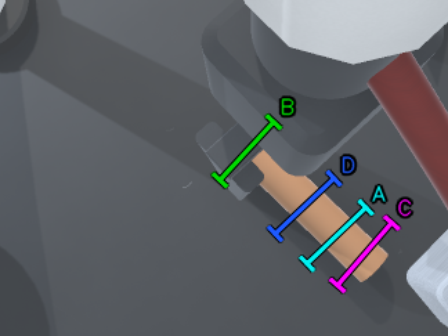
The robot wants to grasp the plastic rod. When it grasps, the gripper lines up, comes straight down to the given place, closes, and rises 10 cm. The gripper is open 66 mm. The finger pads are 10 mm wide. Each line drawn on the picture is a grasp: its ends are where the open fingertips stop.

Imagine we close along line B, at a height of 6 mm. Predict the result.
It's held firmly, and lifts cleanly.
